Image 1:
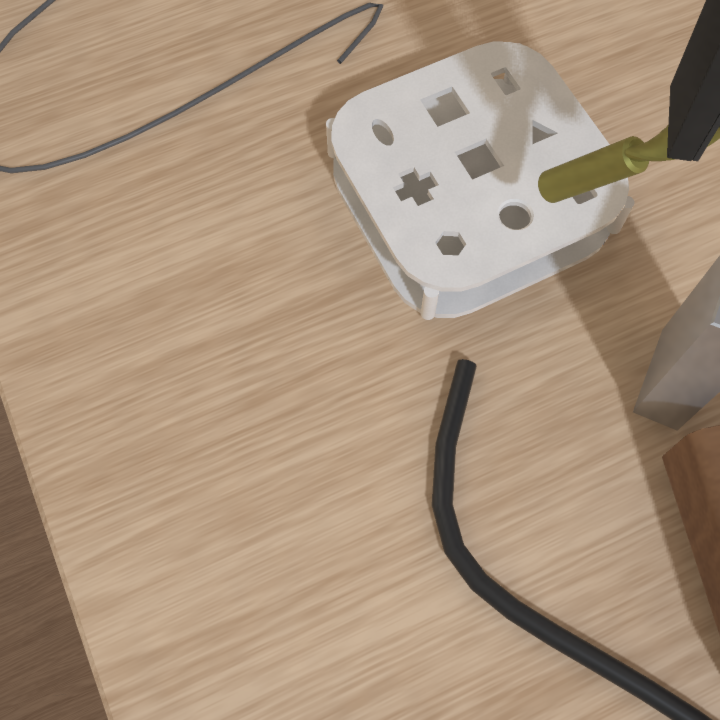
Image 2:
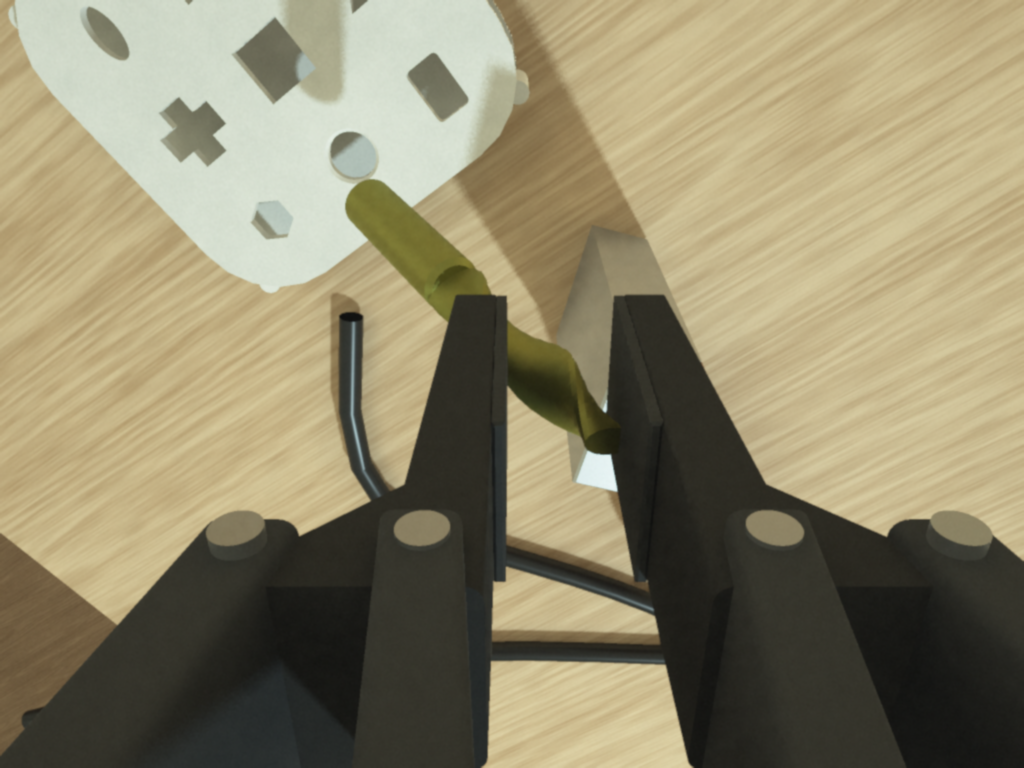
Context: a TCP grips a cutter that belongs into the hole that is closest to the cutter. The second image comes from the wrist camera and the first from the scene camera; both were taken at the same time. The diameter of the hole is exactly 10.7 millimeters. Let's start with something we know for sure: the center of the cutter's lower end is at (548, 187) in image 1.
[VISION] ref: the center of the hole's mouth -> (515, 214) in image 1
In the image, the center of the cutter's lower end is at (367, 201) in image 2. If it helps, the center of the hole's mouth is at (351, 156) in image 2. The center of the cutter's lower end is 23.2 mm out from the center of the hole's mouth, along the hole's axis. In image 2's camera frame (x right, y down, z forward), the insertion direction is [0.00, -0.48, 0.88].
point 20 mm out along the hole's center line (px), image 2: (334, 179)
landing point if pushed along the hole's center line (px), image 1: (534, 226)
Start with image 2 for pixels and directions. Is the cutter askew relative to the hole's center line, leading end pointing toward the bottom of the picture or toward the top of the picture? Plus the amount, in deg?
9.5° up
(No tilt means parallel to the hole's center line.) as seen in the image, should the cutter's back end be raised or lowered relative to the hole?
it should be raised.
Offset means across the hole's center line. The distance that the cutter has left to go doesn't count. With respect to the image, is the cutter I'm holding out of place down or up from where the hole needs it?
down
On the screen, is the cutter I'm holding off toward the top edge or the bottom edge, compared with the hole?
bottom
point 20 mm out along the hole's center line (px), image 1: (525, 180)
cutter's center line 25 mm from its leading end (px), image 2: (423, 257)
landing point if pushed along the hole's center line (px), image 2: (383, 172)
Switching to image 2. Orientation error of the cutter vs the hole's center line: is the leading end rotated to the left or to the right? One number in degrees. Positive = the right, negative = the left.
-31.6
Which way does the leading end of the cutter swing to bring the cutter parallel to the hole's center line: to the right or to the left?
right
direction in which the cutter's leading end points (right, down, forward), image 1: [-0.49, 0.08, 0.87]
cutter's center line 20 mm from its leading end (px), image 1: (595, 169)
